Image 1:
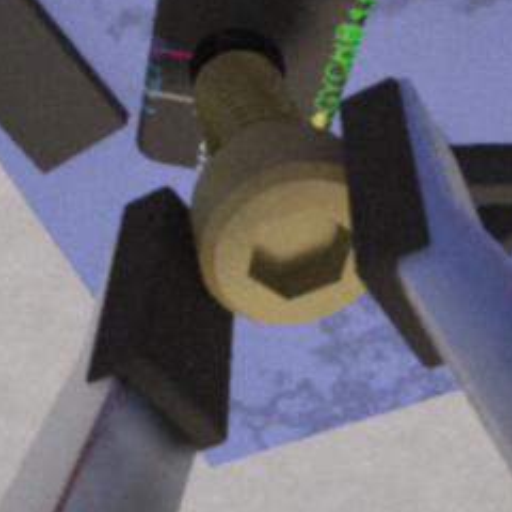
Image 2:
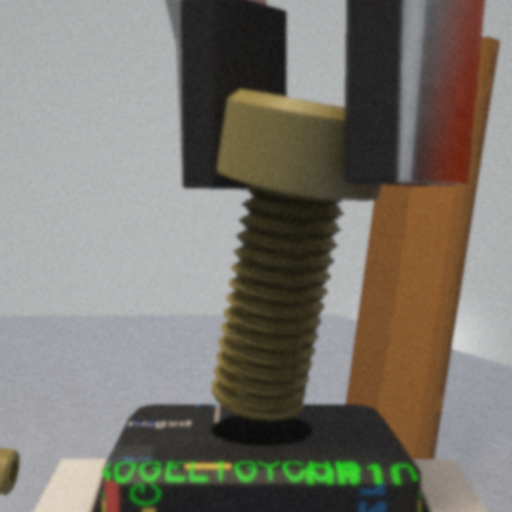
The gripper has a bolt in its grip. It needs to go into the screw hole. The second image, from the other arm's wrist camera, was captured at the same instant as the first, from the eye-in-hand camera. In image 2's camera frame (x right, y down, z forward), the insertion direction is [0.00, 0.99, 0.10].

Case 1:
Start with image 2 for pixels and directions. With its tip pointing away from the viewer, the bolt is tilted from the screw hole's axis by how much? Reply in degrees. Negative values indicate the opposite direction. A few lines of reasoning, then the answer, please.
If it were straight, the bolt would be seen about 74° from end-on
It's seen about 65° from end-on
Its back end leans 74 - 65 = 9° toward the viewer, so its tip points away from the viewer
Answer: 9
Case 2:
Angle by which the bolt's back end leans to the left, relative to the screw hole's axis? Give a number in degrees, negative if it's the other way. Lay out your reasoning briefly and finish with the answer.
Tip at (256, 399)
50 mm back along its center line: (301, 160)
If it were straight, that would be at (257, 155)
The difference has a component of 43.1 px to the right
At about 5.15 px/mm, that's 43.1 / 5.15 = 8.4 mm
Its back end leans asin(8.4 / 50) = 10° that way, so its tip points to the left
Answer: -10
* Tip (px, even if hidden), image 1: (237, 92)
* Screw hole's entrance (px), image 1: (237, 71)
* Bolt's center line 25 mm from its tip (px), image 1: (258, 146)
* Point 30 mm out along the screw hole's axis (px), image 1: (231, 152)
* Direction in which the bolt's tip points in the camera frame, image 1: [-0.20, -0.52, 0.83]
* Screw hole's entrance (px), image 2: (261, 428)
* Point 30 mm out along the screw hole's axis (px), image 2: (262, 286)
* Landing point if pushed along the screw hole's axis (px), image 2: (256, 429)
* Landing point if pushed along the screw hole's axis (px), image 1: (238, 76)
